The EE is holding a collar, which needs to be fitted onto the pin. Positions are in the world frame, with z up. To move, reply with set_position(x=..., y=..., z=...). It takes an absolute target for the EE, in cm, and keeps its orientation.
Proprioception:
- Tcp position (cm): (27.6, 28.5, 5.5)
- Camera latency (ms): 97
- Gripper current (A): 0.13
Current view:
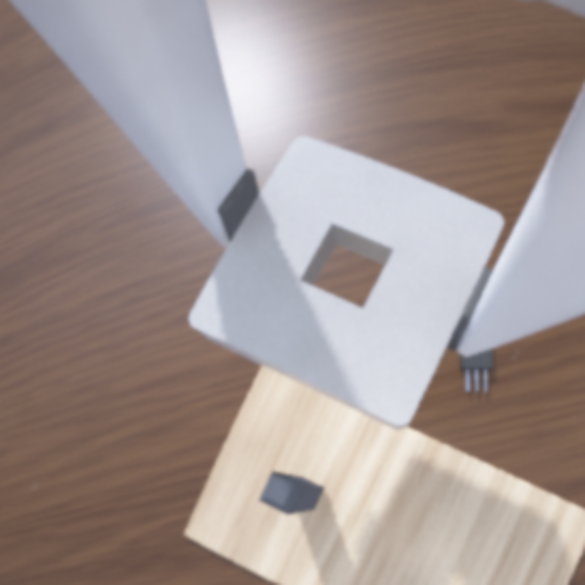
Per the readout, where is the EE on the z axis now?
5.5 cm
